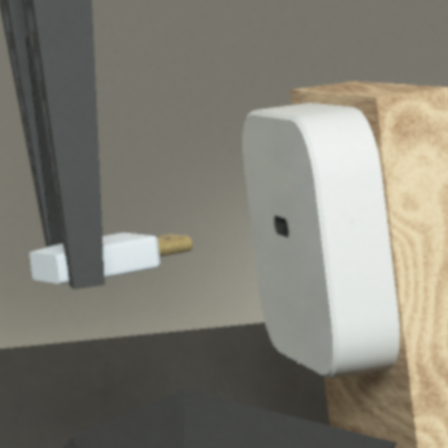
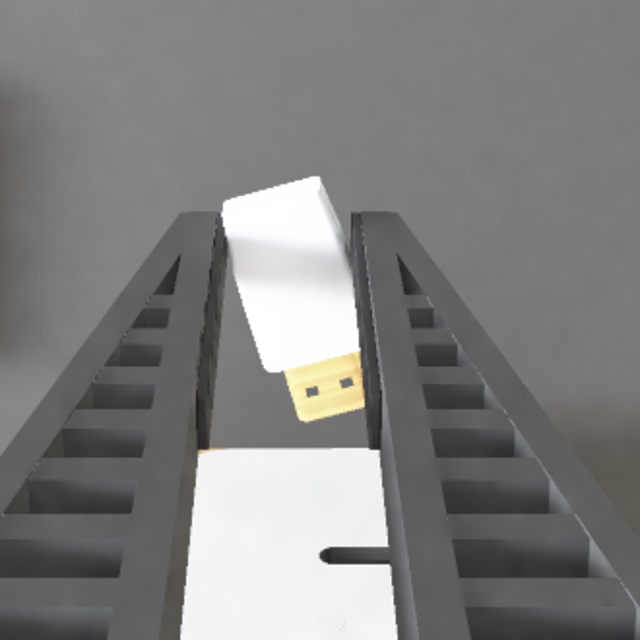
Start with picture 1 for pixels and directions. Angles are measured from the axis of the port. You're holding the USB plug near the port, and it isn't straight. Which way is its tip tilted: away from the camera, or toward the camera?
away
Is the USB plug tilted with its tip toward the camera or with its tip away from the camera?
It's tilted 16° with its tip away from the camera.
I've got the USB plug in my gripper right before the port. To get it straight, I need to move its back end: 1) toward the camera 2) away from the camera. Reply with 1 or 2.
2
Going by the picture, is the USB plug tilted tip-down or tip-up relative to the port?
tip-up
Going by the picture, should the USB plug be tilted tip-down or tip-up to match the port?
tip-down
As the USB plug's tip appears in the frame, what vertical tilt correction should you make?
Tip tilted down
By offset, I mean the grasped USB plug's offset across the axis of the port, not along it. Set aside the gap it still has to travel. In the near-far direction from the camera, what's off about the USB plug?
It's too near the camera.
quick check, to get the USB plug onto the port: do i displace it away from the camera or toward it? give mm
away from the camera, 2.7 mm
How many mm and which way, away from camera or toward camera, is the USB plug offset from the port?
2.7 mm toward the camera.
